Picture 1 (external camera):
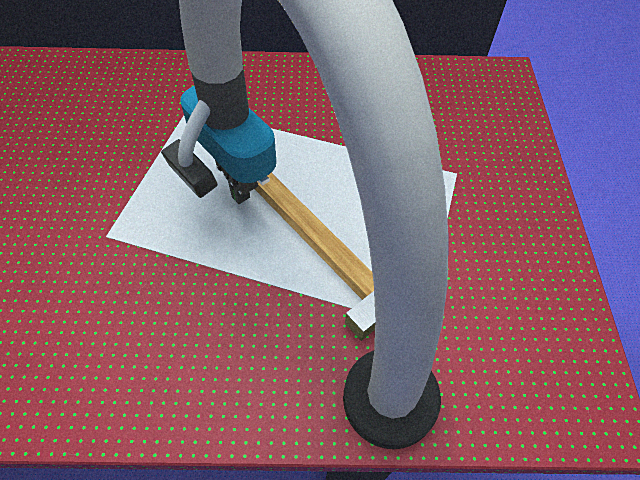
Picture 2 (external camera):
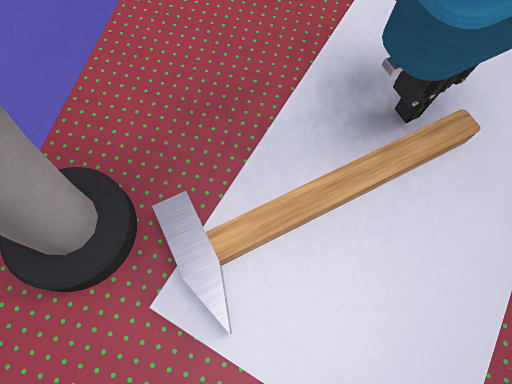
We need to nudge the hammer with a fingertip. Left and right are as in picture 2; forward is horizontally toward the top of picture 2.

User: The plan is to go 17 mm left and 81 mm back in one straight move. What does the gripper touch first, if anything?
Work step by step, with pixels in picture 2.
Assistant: Path of the gripper's tip: (406, 112) to (401, 201)
Height above the table: 6 mm to 6 mm
After 18 mm, a finger hits the hammer at (409, 139).
Answer: The hammer
